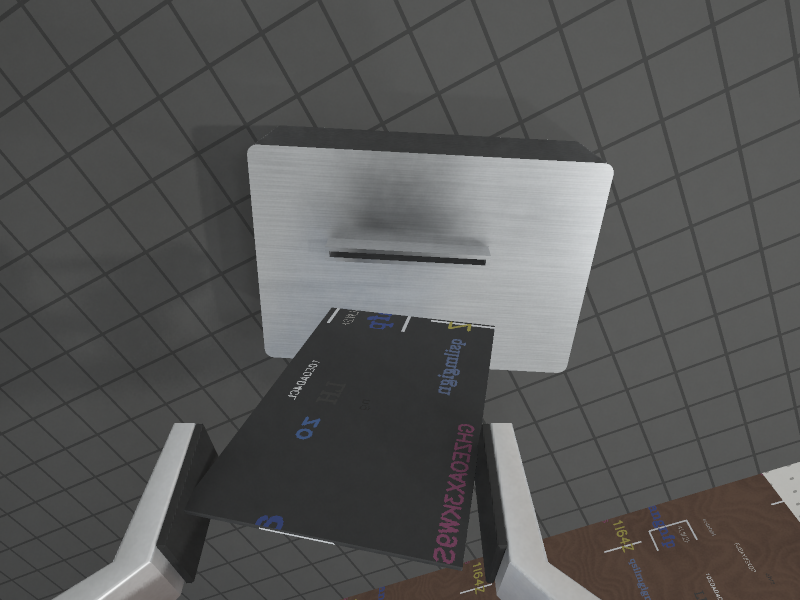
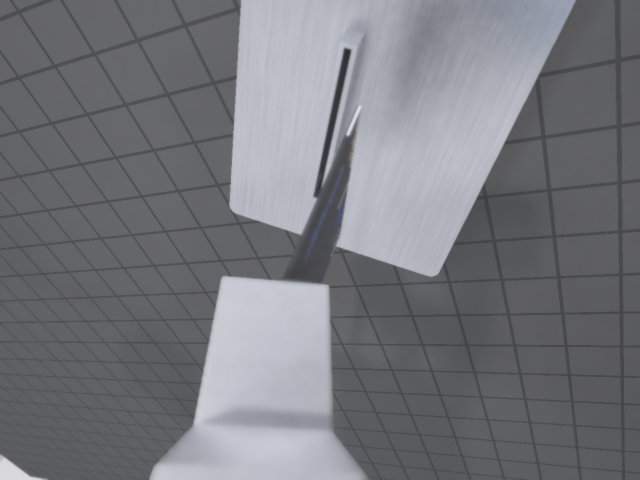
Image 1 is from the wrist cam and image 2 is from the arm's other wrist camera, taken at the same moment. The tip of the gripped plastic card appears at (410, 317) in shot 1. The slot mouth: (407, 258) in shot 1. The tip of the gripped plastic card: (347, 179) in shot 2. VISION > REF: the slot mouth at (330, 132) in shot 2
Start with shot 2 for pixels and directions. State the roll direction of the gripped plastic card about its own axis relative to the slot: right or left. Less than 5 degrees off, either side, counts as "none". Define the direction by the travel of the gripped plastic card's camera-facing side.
none

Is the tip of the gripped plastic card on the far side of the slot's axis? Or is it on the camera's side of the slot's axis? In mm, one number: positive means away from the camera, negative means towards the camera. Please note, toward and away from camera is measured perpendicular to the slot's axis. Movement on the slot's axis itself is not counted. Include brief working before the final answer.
Shot 2: tip at (347, 179), slot at (330, 132)
Shot 1: tip at (410, 317), slot at (407, 258)
Let g be the gap along the axis, d the offset away from shot 2's camera, and s the offset to the right in shot 2
s ≈ 10.5 mm
In shot 2 it looks 9.3 mm out along the axis: 0.57 g + 0.82 d - 0.04 s = 9.3
In shot 1 it looks 1.8 mm across the axis (right is positive): -0.98 d - 0.18 s = 1.8
Solving: g = 22.5 mm, d = -3.8 mm
=> -3.8

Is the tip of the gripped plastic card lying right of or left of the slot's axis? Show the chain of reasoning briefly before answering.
Tip at (347, 179), slot at (330, 132)
Gap along the axis ≈ 22.4 mm
Pushed straight in, it lands at (365, 137)
Its miss has a component of 33.9 px right
Scale that way ≈ 3.24 px/mm
Offset = 33.9 / 3.24 = 10.5 mm
=> Right

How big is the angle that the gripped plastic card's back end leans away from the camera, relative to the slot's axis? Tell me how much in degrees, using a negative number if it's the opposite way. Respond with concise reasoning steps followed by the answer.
Tip at (347, 179)
30 mm back along its center line: (312, 266)
If it were straight, that would be at (317, 253)
The difference has a component of 16.5 px away from the camera
At about 2.77 px/mm, that's 16.5 / 2.77 = 6.0 mm
Its back end leans asin(6.0 / 30) = 12° that way, so its tip points towards the camera
=> 12
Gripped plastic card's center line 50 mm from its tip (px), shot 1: (368, 413)
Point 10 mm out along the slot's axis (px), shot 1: (407, 270)
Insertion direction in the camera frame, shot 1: [0.03, -0.47, 0.88]
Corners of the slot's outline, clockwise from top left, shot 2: (343, 48), (351, 50), (319, 198), (313, 196)
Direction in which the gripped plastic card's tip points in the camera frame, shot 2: [0.32, -0.78, 0.54]
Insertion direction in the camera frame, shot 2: [0.27, -0.66, 0.70]
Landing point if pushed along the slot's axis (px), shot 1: (411, 286)
